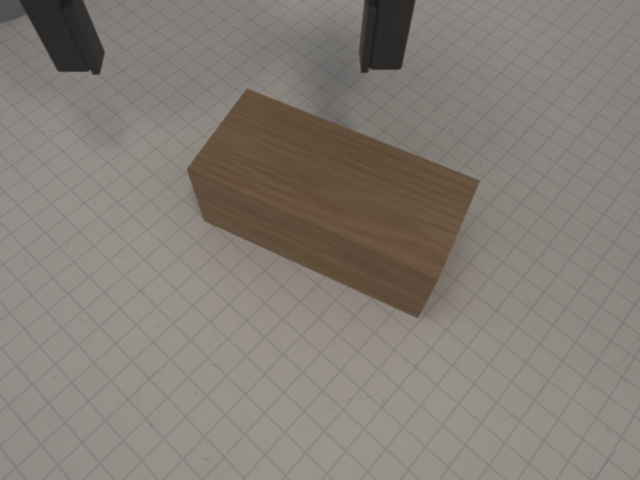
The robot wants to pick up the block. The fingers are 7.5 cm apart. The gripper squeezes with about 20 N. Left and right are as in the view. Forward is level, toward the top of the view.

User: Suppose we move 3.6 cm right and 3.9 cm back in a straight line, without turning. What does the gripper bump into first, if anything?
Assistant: Nothing
